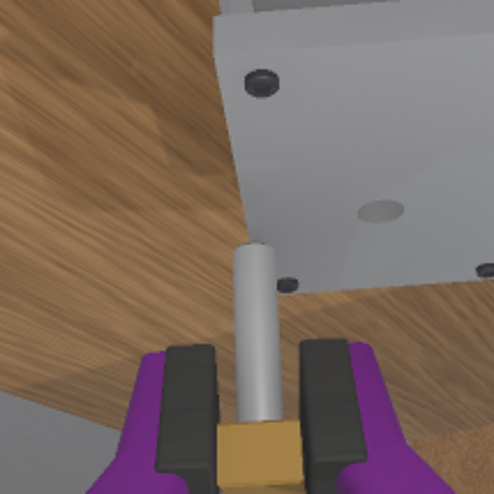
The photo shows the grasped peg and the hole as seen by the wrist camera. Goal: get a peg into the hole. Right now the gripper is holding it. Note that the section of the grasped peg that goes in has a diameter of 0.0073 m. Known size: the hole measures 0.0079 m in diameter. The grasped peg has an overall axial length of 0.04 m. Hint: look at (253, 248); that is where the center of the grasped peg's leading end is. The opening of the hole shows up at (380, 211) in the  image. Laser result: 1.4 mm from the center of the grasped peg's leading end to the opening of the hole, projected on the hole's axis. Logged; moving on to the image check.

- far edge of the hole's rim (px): (380, 223)
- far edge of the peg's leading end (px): (255, 255)
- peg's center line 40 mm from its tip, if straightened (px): (263, 491)
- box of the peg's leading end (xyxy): [237, 241, 269, 255]
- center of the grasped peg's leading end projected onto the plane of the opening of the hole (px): (253, 241)
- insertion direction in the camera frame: [-0.05, -0.85, 0.53]
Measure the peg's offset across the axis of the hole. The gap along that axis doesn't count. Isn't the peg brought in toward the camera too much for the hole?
No
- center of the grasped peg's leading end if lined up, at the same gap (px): (381, 219)
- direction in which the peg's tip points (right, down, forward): [-0.05, -0.86, 0.51]
